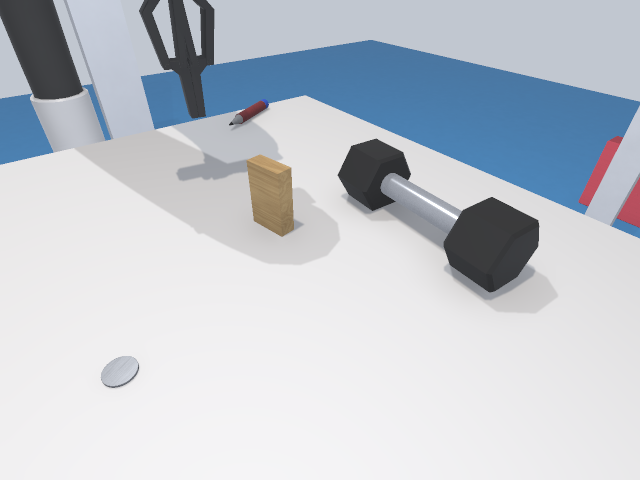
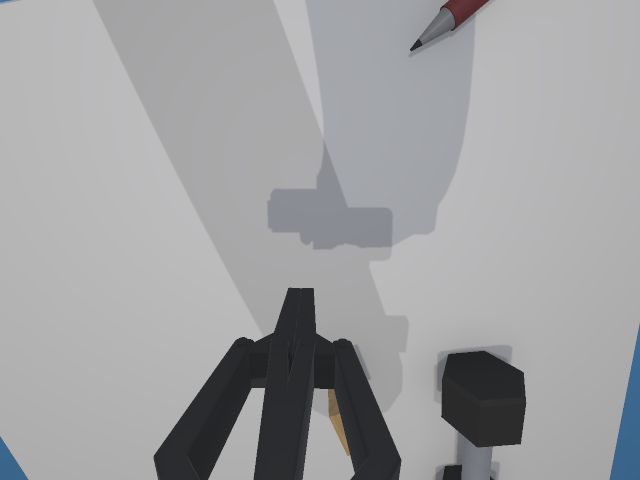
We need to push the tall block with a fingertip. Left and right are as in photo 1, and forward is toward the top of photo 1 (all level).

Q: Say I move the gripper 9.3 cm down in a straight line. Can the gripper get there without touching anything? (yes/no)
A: no
